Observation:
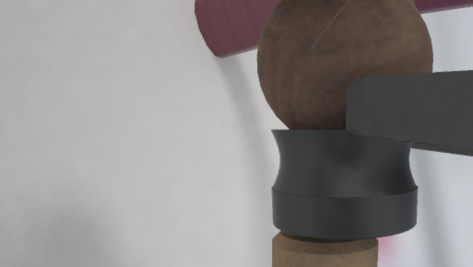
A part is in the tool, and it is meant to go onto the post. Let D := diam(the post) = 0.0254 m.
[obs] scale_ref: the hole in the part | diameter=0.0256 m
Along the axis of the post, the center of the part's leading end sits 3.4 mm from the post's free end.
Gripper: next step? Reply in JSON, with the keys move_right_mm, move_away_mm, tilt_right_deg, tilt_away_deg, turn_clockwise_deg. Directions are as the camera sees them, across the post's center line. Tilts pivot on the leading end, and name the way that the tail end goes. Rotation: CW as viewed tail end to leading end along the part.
{"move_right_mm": -4.4, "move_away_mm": 3.6, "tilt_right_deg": 1, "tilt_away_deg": 1, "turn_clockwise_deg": 0}
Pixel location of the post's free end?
[325, 231]
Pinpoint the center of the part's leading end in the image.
[344, 221]
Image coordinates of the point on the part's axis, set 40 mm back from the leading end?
[344, 33]
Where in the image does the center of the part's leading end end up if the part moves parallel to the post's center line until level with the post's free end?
[344, 235]
